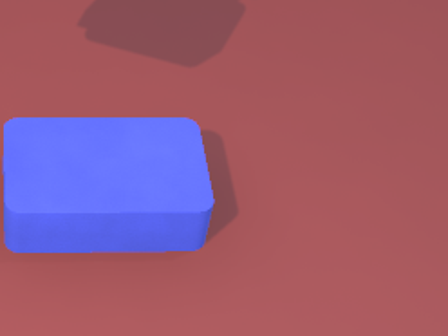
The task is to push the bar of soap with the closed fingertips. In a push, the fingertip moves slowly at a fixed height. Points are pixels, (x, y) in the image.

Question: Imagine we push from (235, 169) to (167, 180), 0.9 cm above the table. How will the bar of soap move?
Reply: It slides along with almost no turn.
